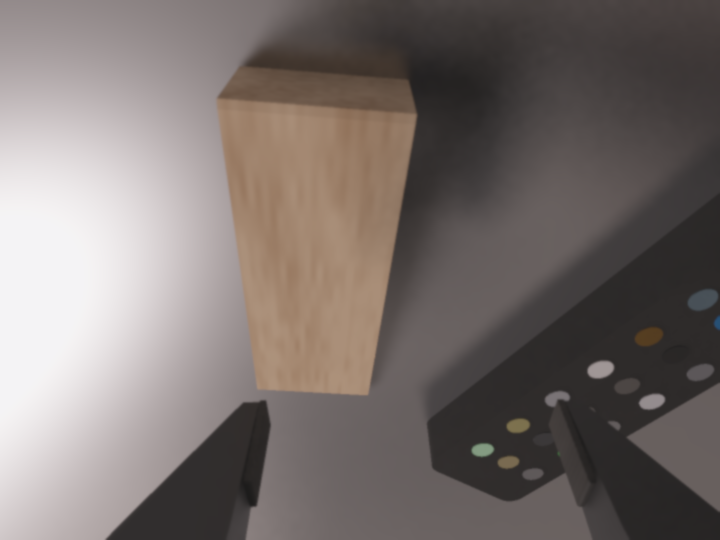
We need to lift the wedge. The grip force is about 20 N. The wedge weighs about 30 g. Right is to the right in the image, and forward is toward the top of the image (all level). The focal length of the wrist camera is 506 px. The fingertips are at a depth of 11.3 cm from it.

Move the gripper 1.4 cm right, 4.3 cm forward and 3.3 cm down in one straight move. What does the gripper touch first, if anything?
The wedge

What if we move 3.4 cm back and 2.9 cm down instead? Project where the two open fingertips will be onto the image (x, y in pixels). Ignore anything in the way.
[294, 405] and [499, 404]
